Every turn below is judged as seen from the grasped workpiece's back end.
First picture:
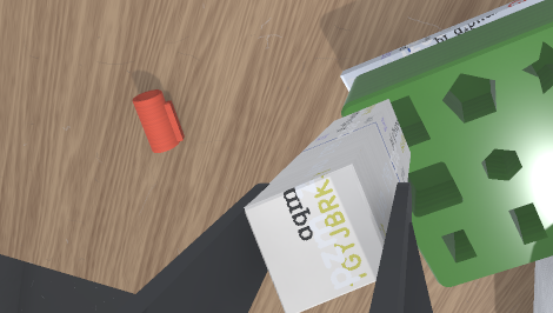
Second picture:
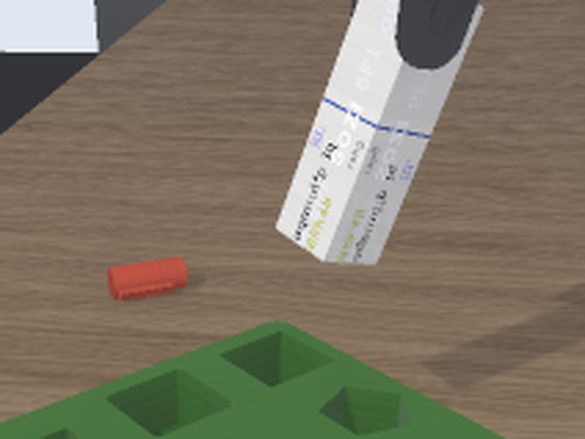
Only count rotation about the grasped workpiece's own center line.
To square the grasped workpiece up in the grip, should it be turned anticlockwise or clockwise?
clockwise
